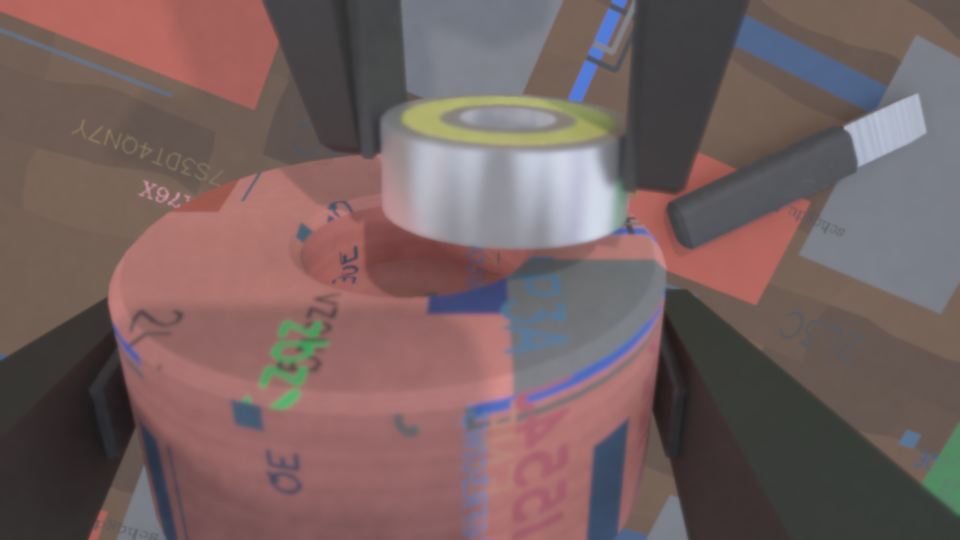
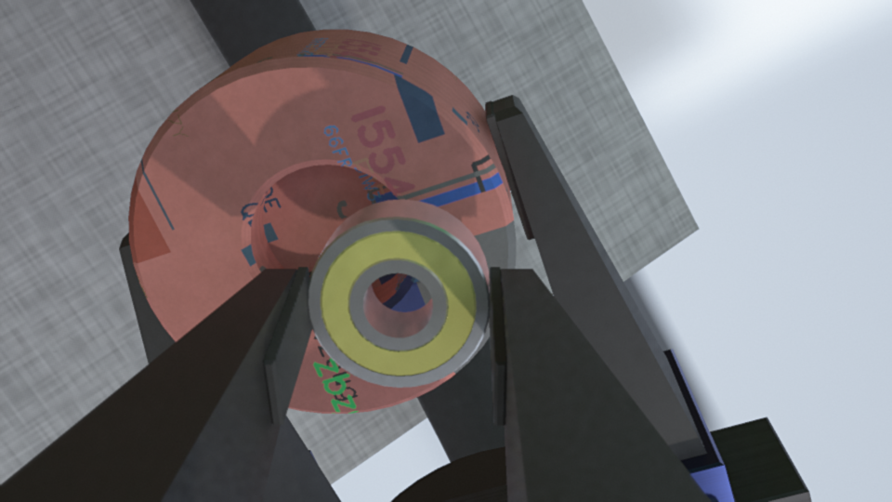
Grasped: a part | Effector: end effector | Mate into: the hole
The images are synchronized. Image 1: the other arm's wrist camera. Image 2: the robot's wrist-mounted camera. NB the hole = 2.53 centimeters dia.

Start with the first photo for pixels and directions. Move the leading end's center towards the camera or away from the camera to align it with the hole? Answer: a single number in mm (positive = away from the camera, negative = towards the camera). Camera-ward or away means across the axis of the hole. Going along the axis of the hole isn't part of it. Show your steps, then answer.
The first photo: leading end at (504, 205), hole at (413, 237)
The second photo: leading end at (403, 282), hole at (331, 246)
Let g be the gap along the axis, d the offset away from the first photo's camera, and s the offset to the right in the first photo
s ≈ 9.8 mm
In the first photo it looks 3.0 mm out along the axis: 0.9 g + 0.43 d - 0.02 s = 3.0
In the second photo it looks 1.0 mm out along the axis: 0.43 g - 0.65 d - 0.63 s = 1.0
Solving: g = 6.7 mm, d = -6.6 mm
Final answer: 6.6
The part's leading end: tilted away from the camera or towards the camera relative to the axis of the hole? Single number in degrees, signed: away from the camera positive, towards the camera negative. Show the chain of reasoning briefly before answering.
Leading end at (504, 205)
10 mm back along its center line: (508, 107)
If it were straight, that would be at (506, 110)
The difference has a component of 2.8 px away from the camera
At about 3.11 px/mm, that's 2.8 / 3.11 = 0.9 mm
Its tail end leans asin(0.9 / 10) = 5° that way, so its leading end points towards the camera
Final answer: -5
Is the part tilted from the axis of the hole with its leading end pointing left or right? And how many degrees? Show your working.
Leading end at (504, 205)
10 mm back along its center line: (508, 107)
If it were straight, that would be at (506, 110)
The difference has a component of 2.8 px right
At about 10.26 px/mm, that's 2.8 / 10.26 = 0.3 mm
Its tail end leans asin(0.3 / 10) = 2° that way, so its leading end points left
Final answer: Left, 2°
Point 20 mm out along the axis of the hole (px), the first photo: (406, 59)
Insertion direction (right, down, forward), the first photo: [0.00, 0.89, 0.45]
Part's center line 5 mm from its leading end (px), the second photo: (400, 294)
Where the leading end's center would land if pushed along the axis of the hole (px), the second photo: (407, 263)
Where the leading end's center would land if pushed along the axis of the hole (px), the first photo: (503, 263)
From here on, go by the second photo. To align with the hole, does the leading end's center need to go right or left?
Left
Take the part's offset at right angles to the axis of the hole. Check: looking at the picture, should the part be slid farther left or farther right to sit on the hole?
Farther left
